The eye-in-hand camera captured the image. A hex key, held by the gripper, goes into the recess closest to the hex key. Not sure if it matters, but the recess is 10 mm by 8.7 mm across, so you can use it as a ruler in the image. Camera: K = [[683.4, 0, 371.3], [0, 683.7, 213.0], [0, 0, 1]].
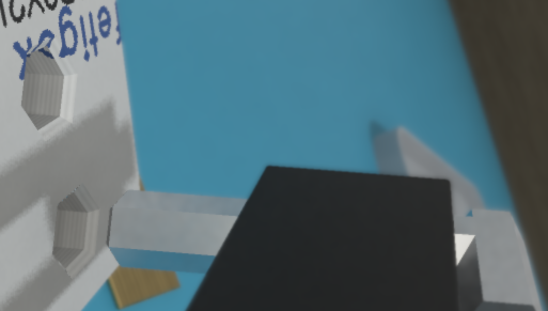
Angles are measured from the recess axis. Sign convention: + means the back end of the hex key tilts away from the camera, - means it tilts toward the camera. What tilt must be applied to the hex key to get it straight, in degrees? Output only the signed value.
-2
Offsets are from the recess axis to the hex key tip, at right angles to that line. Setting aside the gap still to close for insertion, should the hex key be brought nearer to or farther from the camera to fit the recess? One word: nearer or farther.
farther
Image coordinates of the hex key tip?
(120, 227)
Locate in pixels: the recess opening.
(77, 230)
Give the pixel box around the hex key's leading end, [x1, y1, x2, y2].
[106, 196, 132, 258]
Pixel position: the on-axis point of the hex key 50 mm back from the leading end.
(520, 260)
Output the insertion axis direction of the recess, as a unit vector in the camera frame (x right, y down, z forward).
[-0.99, -0.08, 0.08]
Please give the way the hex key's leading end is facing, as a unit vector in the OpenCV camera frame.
[-1.00, -0.08, 0.04]
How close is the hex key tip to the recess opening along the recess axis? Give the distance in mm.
7 mm
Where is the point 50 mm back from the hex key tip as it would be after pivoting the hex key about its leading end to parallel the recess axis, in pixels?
(522, 263)
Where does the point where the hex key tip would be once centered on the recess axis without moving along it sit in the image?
(126, 235)
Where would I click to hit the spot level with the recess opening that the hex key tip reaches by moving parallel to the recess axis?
(70, 223)
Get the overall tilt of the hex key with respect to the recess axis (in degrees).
2°
